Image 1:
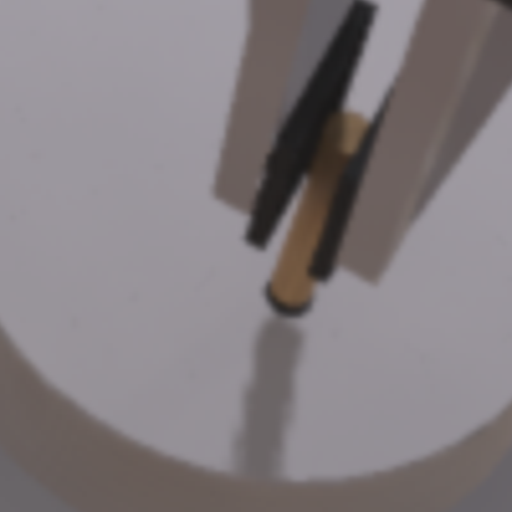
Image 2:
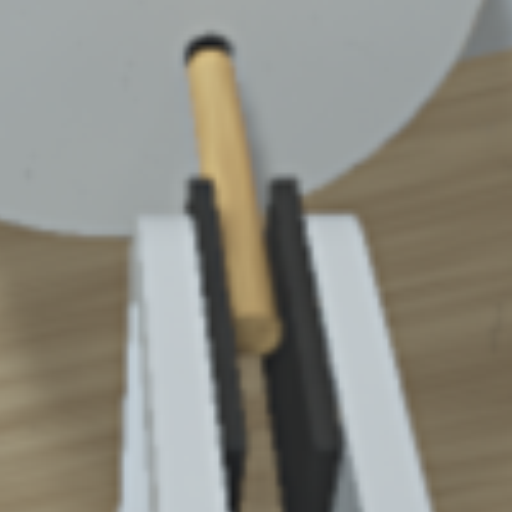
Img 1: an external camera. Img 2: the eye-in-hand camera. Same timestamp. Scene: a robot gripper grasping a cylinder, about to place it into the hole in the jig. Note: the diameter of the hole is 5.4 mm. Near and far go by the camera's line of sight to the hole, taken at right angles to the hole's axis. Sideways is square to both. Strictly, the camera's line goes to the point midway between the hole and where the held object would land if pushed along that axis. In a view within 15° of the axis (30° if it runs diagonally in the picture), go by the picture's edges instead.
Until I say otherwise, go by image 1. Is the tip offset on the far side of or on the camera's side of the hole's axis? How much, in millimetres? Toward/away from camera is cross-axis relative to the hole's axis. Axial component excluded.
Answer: 0.0 mm
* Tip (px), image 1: [292, 284]
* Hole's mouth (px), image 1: [289, 294]
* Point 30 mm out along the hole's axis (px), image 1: [334, 175]
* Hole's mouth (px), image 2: [209, 55]
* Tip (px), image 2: [210, 70]
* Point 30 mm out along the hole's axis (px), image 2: [240, 252]
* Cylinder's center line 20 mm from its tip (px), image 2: [230, 198]
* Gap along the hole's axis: 2.5 mm
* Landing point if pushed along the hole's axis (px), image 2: [208, 56]
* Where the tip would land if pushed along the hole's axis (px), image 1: [288, 293]
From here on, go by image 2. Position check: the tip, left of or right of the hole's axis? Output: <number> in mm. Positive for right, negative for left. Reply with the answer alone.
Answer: -0.1
